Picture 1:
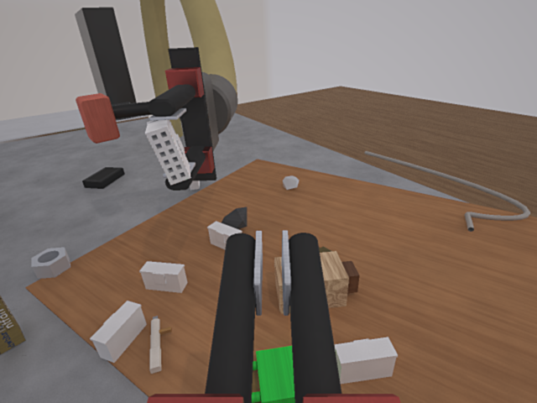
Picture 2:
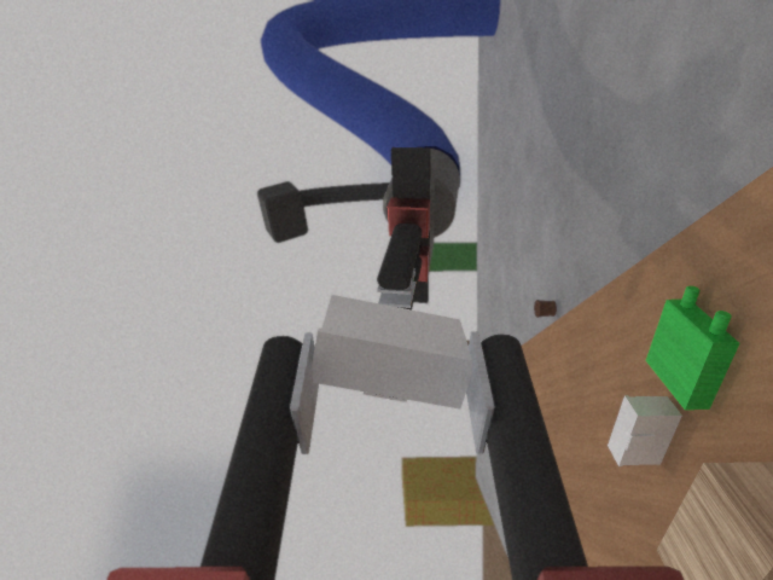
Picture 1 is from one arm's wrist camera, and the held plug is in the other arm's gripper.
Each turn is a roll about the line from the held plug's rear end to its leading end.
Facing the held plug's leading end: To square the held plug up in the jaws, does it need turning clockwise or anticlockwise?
clockwise
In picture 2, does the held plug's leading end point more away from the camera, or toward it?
away
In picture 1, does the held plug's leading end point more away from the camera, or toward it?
toward
